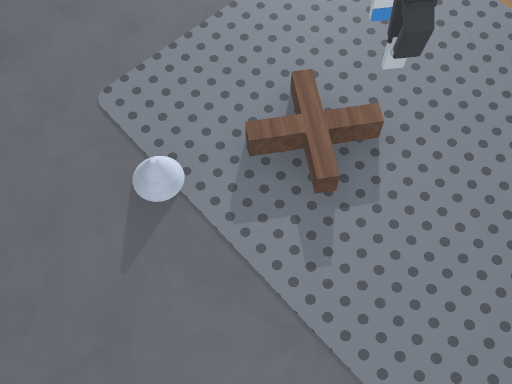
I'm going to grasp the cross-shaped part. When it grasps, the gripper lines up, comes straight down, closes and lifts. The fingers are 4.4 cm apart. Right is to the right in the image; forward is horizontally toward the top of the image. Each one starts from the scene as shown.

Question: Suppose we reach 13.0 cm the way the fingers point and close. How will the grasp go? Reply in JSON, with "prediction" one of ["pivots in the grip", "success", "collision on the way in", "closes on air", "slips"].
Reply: {"prediction": "success"}

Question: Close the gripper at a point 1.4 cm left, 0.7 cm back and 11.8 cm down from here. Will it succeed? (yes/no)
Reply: yes

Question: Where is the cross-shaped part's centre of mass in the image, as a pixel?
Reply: (313, 129)

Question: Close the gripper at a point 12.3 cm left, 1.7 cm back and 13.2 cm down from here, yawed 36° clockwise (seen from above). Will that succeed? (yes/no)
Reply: no

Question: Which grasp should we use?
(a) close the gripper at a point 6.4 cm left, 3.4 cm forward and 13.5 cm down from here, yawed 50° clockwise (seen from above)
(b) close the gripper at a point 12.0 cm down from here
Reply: (b)

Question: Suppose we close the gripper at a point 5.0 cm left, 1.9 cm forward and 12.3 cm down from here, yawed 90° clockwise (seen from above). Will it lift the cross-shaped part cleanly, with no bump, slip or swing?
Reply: Yes

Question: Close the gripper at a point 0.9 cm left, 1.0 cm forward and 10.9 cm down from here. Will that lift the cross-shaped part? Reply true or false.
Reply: false

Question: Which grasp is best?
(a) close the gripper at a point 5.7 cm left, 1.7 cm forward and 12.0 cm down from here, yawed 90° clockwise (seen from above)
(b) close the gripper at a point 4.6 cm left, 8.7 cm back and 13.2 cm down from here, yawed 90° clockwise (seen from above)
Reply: (a)

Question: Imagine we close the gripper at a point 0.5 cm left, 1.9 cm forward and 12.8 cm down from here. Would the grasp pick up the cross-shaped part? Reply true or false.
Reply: false

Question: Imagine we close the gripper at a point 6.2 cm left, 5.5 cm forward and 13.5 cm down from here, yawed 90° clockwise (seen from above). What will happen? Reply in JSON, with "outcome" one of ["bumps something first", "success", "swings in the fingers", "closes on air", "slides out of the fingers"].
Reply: {"outcome": "success"}
